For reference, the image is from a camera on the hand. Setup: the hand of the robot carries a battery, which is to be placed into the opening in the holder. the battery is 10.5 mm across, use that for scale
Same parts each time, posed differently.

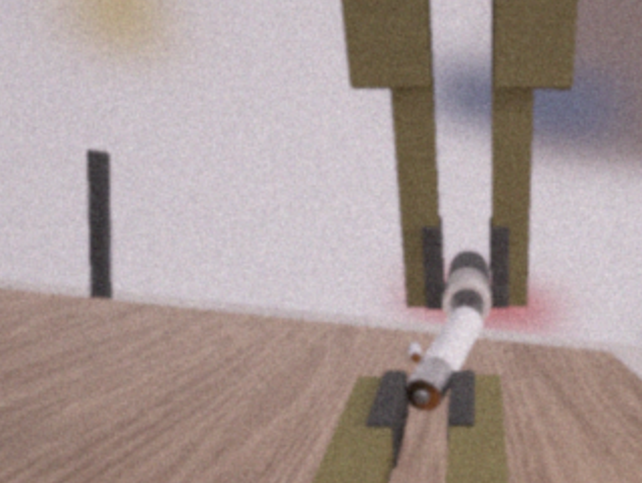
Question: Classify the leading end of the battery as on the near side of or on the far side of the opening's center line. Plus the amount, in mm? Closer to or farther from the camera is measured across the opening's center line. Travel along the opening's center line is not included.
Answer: Far side, 1.8 mm
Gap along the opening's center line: 11.8 mm

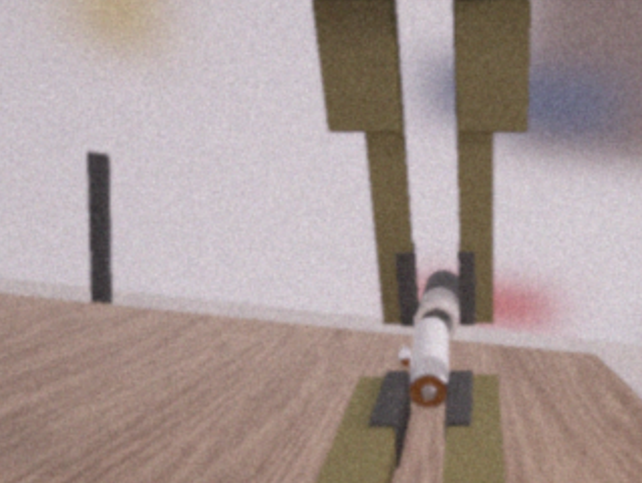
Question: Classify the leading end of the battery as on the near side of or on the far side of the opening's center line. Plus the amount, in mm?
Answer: Near side, 6.4 mm
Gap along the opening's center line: 28.2 mm

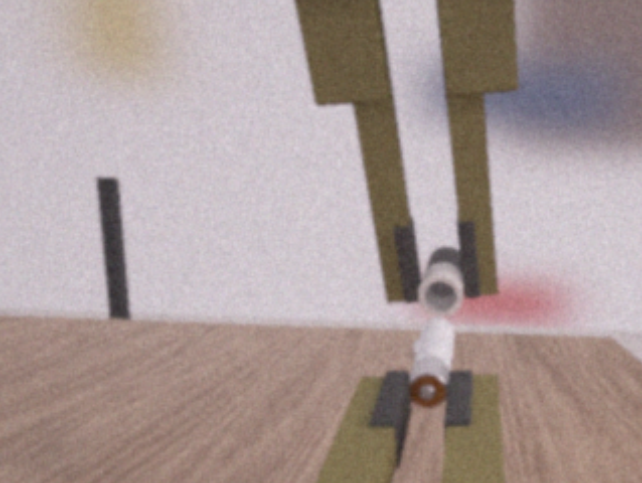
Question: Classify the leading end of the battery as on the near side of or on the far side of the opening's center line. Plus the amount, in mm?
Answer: Far side, 3.7 mm
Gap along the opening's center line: 27.5 mm

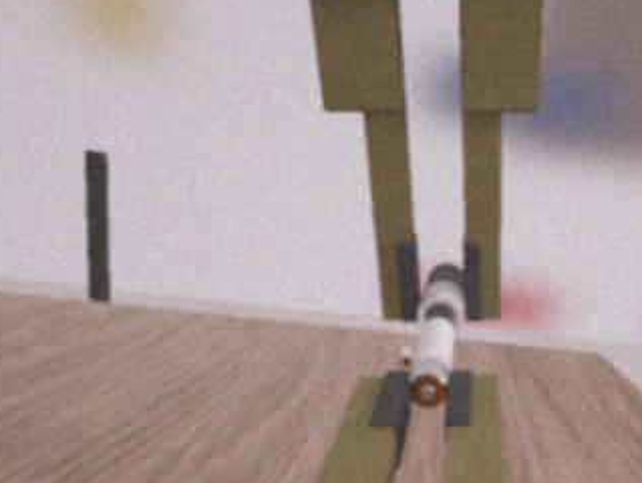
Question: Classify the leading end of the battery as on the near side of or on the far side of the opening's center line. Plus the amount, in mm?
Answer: 0.0 mm
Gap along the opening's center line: 14.6 mm

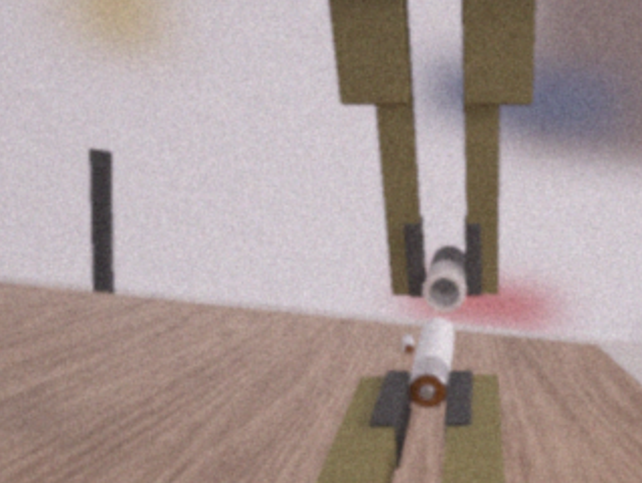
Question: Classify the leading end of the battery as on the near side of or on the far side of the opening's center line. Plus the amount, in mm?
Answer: Far side, 1.8 mm
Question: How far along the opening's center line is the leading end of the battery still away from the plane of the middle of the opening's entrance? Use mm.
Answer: Hard to tell at this size: probably 33 to 58 mm. A closer look would help.

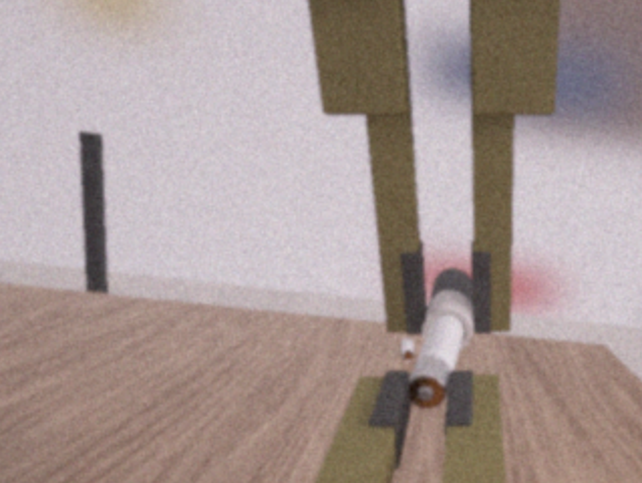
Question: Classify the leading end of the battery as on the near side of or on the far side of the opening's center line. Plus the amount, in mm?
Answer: Near side, 1.5 mm
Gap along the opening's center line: 2.3 mm
